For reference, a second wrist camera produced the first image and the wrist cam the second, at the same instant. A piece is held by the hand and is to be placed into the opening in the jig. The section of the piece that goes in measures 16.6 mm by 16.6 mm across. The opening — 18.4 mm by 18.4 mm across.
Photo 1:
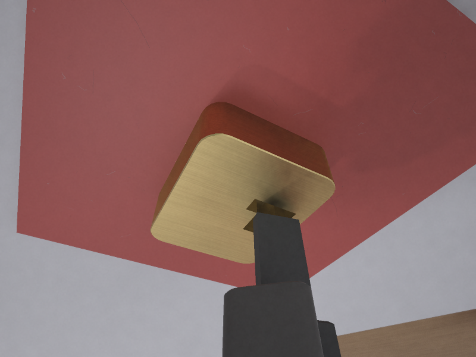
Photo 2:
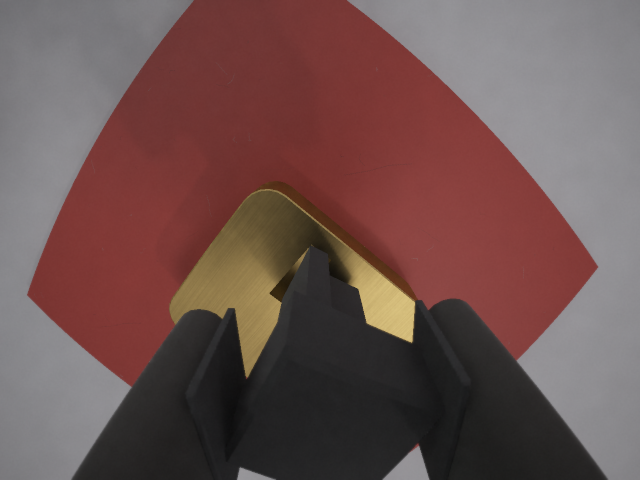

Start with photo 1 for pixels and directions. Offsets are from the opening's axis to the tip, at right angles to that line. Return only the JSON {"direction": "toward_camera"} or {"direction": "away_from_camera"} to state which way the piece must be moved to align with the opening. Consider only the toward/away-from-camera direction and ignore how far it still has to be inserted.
{"direction": "toward_camera"}
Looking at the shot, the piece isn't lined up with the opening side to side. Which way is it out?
Right
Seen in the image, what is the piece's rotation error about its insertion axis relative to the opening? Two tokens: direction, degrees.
anticlockwise 12.8
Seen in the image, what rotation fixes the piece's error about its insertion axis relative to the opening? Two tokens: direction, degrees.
clockwise 12.8
